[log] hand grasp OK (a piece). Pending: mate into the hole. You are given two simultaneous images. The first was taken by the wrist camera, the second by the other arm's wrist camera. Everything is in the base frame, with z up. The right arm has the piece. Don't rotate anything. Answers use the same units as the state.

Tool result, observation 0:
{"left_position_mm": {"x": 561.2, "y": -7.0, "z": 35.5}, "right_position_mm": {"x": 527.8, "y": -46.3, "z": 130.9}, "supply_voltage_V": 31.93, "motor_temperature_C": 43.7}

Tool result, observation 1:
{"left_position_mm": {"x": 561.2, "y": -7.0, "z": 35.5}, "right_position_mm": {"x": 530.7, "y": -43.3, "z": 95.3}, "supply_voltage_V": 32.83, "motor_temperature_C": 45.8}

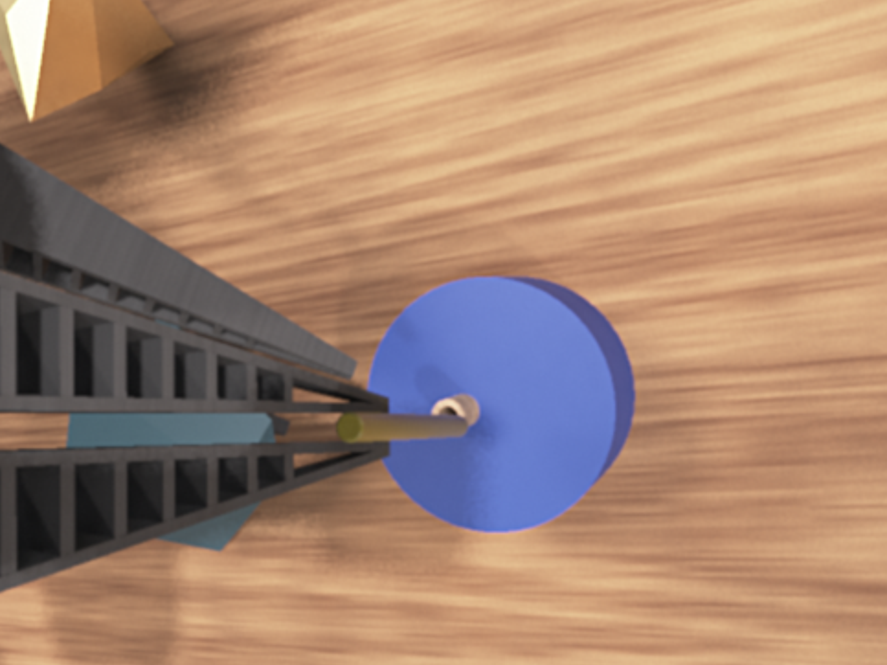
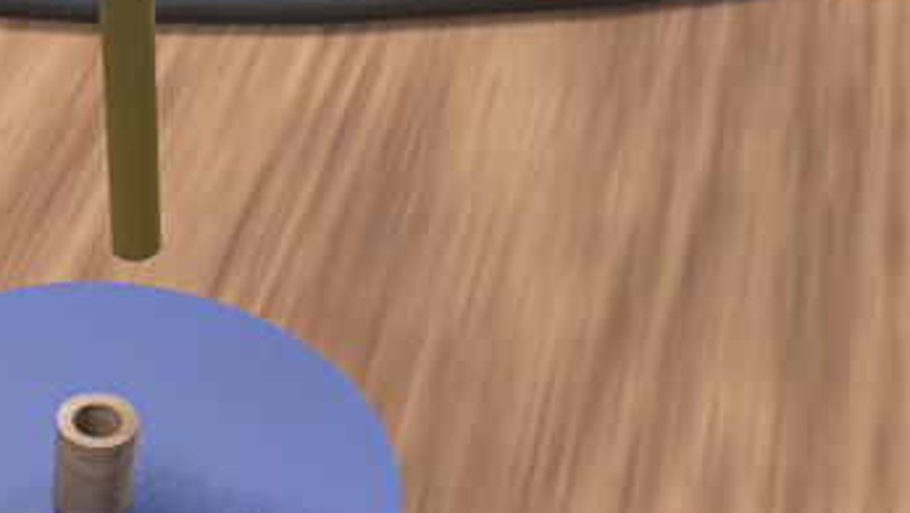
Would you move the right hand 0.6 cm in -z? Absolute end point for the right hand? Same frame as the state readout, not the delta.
{"x": 530.7, "y": -43.3, "z": 89.3}
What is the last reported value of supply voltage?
32.83 V
